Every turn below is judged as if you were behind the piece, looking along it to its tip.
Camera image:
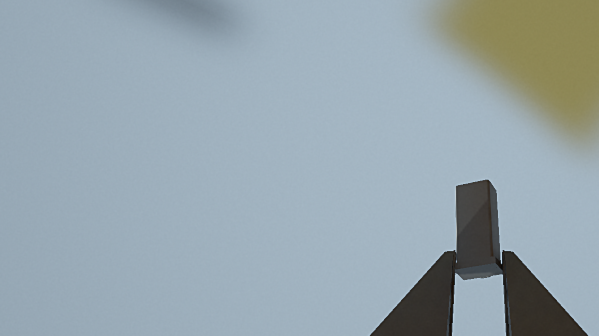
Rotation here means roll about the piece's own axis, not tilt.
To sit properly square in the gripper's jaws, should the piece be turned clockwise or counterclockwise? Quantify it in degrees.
clockwise, 19.1°
